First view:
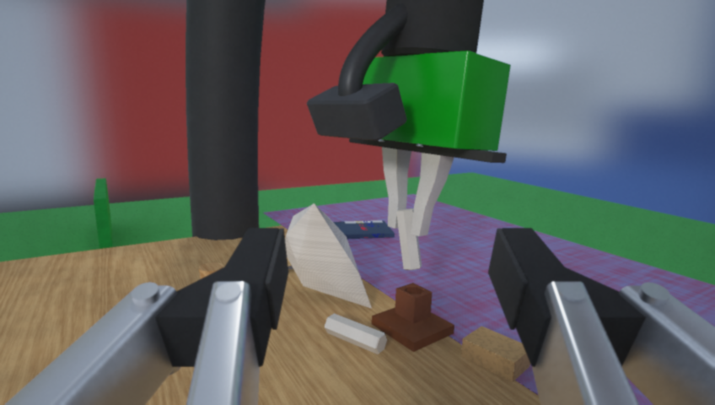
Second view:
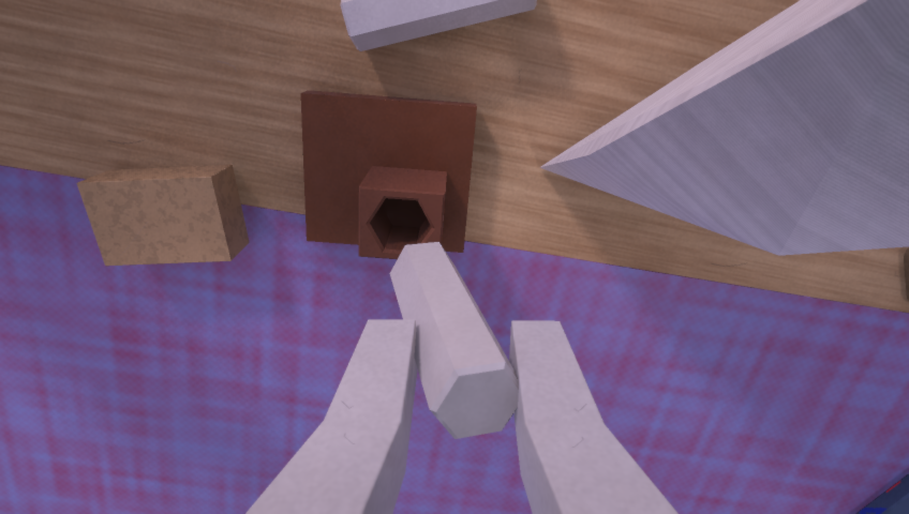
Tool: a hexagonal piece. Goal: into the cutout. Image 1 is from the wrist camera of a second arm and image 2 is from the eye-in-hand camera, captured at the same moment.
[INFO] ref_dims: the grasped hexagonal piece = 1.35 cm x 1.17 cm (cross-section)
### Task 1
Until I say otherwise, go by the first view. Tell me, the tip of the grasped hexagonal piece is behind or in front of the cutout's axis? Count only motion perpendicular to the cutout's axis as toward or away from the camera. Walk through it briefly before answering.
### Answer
The first view: tip at (412, 268), cutout at (413, 289)
The second view: tip at (422, 268), cutout at (400, 226)
Let g be the gap along the axis, d the offset away from the first view's camera, and s the offset to the right in the first view
s ≈ -1.5 mm
In the first view it looks 14.7 mm out along the axis: 0.91 g + 0.42 d = 14.7
In the second view it looks 6.7 mm across the axis (right is positive): 0.85 d - 0.52 s = 6.7
Solving: g = 12.9 mm, d = 7.0 mm
Answer: Behind

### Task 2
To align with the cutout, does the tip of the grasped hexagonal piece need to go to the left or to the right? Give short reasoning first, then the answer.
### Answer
Tip at (412, 268), cutout at (413, 289)
Gap along the axis ≈ 13.0 mm
Pushed straight in, it lands at (411, 285)
Its miss has a component of 2.2 px to the left
Scale that way ≈ 1.44 px/mm
Offset = 2.2 / 1.44 = 1.5 mm
Answer: Right

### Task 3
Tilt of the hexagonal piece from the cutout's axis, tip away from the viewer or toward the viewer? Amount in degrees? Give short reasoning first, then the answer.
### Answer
If it were straight, the hexagonal piece would be seen about 68° from end-on
It's seen about 79° from end-on
Its rear end leans 79 - 68 = 11° away from the viewer, so its tip points toward the viewer
Answer: 11° toward

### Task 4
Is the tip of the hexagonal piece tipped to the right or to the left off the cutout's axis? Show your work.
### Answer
Tip at (412, 268)
30 mm back along its center line: (407, 226)
If it were straight, that would be at (415, 227)
The difference has a component of 7.7 px to the left
At about 1.45 px/mm, that's 7.7 / 1.45 = 5.3 mm
Its rear end leans asin(5.3 / 30) = 10° that way, so its tip points to the right
Answer: Right

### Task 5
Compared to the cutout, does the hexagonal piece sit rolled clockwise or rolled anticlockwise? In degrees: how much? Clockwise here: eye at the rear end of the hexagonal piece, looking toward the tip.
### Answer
5° anticlockwise
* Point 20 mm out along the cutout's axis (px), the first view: (415, 262)
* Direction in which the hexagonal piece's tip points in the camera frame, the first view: [0.13, 0.99, 0.03]
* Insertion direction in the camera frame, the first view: [-0.02, 0.97, 0.23]
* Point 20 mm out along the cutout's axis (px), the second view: (389, 263)
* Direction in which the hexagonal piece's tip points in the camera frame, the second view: [-0.23, -0.40, 0.89]
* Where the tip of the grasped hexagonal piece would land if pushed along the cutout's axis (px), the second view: (426, 244)

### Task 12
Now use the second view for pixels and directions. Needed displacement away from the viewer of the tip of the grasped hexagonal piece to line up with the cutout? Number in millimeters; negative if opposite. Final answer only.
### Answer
-2.9

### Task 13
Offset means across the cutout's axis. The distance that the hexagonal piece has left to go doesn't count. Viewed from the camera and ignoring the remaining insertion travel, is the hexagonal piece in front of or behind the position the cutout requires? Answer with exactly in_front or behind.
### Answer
behind
